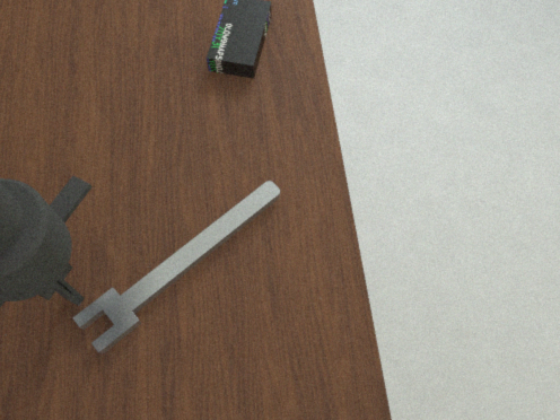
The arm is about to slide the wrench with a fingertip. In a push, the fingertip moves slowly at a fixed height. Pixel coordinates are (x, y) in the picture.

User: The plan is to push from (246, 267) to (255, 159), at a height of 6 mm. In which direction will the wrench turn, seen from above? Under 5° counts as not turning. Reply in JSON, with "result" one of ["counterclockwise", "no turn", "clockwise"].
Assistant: {"result": "counterclockwise"}
